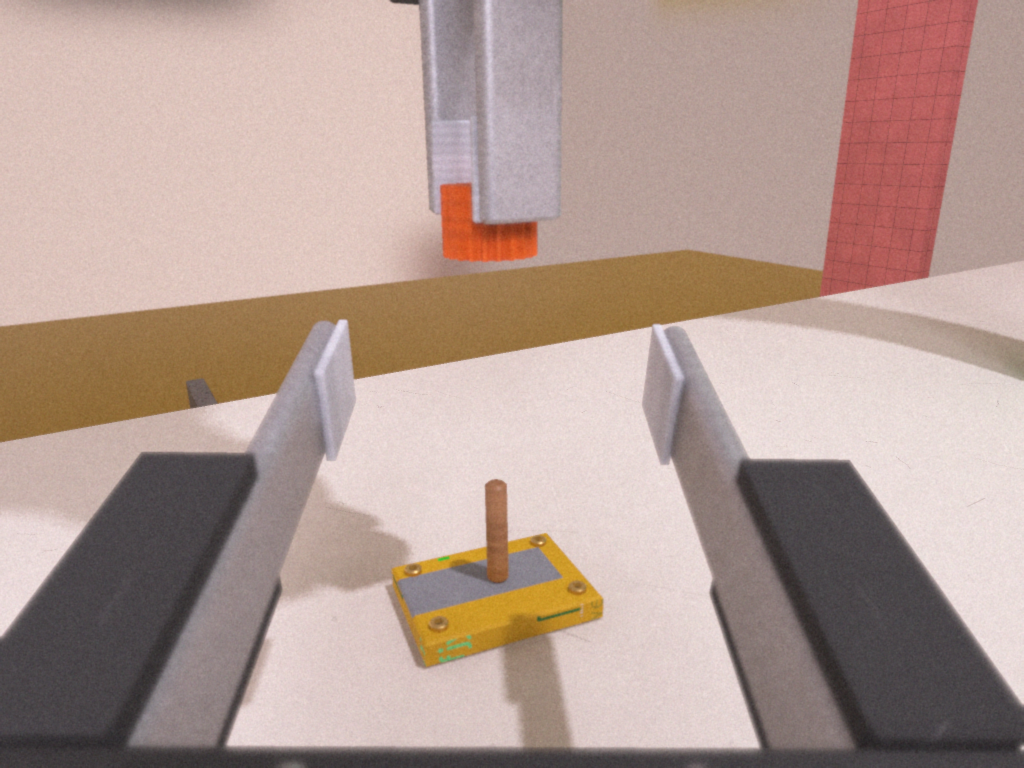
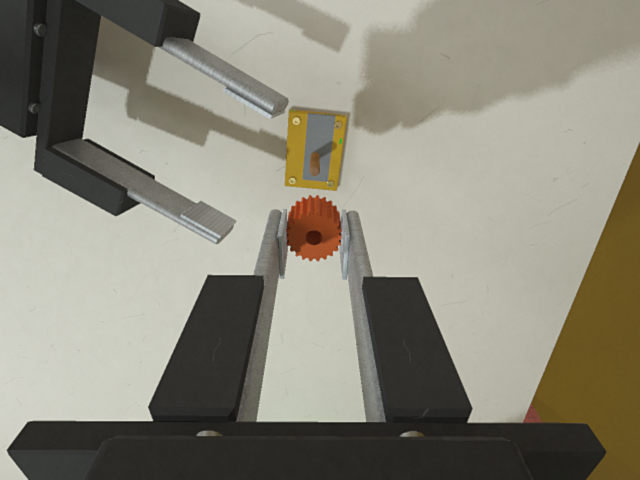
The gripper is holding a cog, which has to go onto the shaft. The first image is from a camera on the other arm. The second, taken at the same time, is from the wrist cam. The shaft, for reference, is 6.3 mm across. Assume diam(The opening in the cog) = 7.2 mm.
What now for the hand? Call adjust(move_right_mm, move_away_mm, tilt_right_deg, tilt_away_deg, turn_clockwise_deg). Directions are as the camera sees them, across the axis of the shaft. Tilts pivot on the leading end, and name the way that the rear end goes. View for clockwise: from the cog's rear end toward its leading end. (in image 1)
adjust(0.0, 0.0, 0, 0, 0)
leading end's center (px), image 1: (490,254)
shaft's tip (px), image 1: (495,482)
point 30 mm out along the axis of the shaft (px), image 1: (493,381)
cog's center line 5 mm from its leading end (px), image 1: (489,234)
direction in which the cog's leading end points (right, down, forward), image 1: [0.01, 0.95, 0.32]
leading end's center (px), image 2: (314,218)
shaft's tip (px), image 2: (314,171)
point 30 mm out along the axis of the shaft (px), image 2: (314,190)
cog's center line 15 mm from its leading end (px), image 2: (314,235)
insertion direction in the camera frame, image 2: [-0.01, -0.51, 0.86]
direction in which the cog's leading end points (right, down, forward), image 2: [-0.01, -0.51, 0.86]
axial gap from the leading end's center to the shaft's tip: 64 mm
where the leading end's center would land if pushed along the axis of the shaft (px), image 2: (314,171)
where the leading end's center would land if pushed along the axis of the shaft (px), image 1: (495,482)
